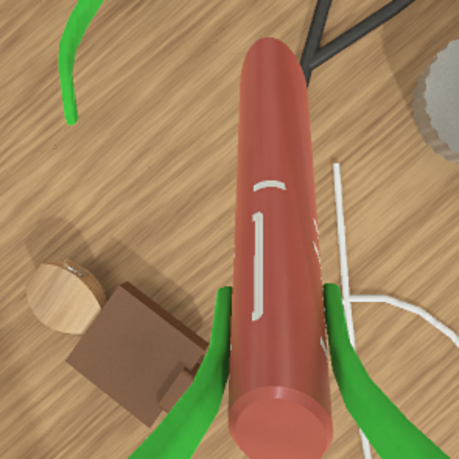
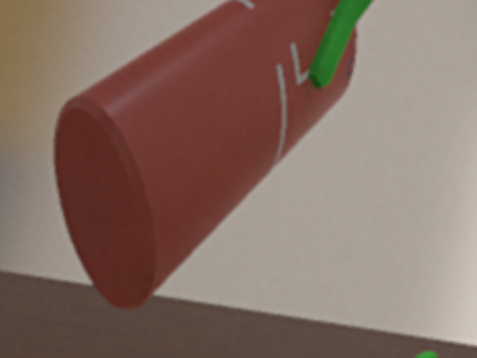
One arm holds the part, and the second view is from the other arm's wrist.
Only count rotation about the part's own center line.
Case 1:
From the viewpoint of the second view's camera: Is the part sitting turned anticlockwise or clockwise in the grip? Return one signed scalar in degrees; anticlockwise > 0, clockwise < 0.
-3.7
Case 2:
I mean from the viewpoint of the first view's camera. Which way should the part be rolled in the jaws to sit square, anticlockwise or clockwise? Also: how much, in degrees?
clockwise, 3.7°
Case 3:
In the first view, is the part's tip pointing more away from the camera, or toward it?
away
